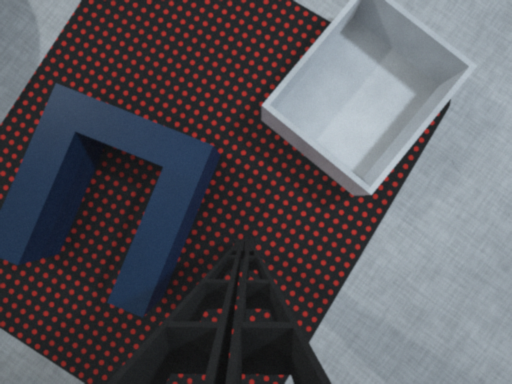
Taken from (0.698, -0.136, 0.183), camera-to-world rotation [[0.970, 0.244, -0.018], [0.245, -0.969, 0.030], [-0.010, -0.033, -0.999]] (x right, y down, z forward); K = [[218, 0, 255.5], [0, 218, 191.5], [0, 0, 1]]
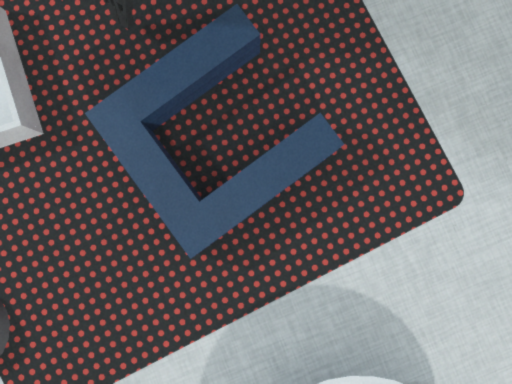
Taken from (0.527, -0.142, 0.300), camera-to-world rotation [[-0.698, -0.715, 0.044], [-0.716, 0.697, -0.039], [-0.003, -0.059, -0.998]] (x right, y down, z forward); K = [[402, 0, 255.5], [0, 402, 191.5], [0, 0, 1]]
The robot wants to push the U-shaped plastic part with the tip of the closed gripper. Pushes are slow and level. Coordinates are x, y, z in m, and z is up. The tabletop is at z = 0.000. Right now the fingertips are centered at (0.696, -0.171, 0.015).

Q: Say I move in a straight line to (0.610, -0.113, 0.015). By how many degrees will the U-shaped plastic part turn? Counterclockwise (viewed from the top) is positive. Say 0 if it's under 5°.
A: 25

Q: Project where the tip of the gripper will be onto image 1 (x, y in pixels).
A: (156, 143)
